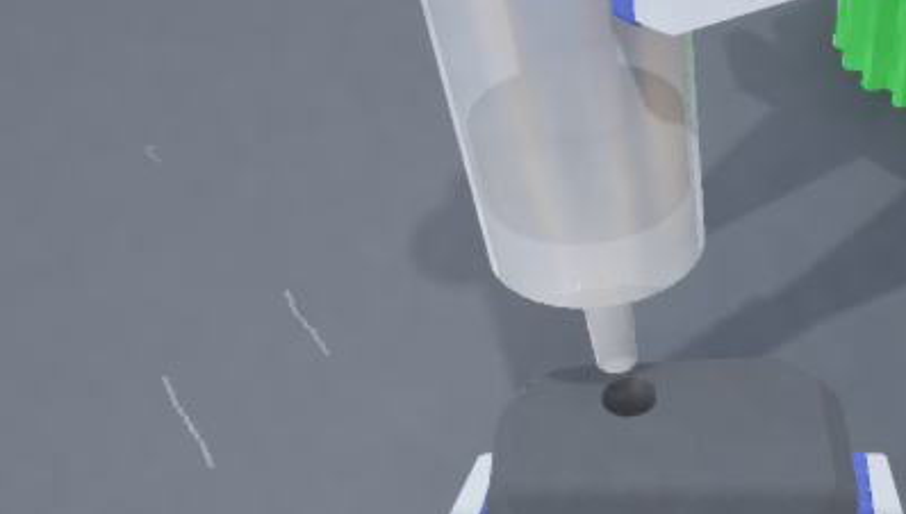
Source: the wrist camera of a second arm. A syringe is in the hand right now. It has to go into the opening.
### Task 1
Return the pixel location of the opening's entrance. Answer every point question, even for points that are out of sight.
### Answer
[629, 396]
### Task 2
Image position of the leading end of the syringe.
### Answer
[617, 360]
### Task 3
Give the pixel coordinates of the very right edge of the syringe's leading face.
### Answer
[636, 357]
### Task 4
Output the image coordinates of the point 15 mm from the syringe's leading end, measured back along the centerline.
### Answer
[593, 213]
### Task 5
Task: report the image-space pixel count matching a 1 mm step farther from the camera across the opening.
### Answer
7.4
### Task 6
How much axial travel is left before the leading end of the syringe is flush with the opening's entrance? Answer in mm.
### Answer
3.7 mm
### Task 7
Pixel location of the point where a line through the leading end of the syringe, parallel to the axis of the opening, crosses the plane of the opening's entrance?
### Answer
[621, 389]
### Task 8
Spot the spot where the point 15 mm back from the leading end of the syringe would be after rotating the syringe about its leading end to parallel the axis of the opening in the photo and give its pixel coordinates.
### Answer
[596, 215]
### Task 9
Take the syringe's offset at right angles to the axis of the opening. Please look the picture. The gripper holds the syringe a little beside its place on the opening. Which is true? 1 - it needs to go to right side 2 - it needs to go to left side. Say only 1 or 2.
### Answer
1
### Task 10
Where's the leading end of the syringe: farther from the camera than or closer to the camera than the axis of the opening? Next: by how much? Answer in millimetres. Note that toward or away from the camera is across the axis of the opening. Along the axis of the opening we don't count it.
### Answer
1.1 mm farther
